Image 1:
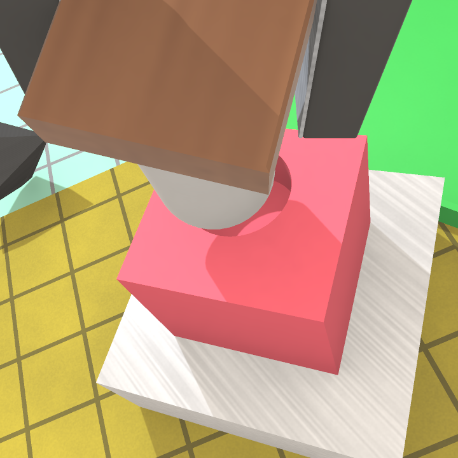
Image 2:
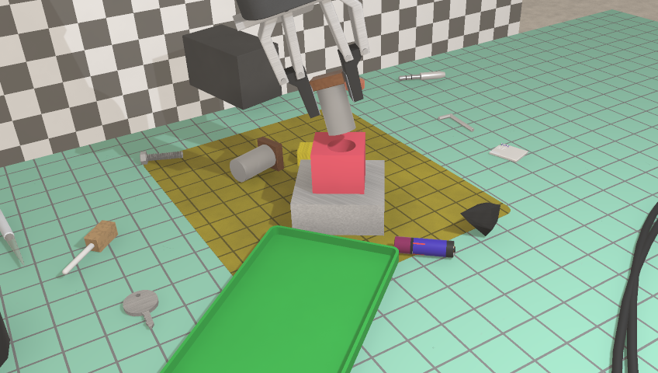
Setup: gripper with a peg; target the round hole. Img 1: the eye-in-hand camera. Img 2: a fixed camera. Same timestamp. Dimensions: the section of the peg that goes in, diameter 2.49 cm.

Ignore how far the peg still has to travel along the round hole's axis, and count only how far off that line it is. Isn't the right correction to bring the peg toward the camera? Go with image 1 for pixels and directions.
No
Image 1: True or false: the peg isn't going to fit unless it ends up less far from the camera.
False
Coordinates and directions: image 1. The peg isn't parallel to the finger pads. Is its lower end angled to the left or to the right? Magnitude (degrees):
4° right
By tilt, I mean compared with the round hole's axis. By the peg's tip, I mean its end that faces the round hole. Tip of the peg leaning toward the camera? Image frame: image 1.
No
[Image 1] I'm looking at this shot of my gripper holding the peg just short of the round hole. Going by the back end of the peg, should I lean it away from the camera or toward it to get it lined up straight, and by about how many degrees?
Away from the camera, 20°
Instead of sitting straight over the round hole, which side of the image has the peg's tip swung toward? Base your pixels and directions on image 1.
Left
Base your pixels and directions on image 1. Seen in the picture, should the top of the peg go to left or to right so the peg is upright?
left
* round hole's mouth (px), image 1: (236, 188)
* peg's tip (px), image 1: (214, 170)
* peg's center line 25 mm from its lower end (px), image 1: (200, 120)
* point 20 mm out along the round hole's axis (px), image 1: (213, 132)
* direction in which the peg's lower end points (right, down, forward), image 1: [0.06, 0.22, 0.97]
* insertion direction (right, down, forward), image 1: [0.24, 0.49, 0.84]
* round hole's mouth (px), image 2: (341, 145)
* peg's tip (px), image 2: (342, 131)
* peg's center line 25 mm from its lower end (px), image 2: (334, 103)
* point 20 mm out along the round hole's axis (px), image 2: (340, 125)
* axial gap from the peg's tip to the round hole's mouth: 12.4 mm
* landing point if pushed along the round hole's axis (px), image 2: (342, 143)
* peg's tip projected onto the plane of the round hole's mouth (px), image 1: (228, 202)
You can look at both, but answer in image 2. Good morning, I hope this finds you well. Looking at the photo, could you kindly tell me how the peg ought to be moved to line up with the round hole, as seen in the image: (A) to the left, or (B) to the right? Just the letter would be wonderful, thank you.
A
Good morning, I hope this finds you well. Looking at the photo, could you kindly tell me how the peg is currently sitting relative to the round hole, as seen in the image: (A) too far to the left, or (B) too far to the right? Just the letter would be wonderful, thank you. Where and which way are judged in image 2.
B
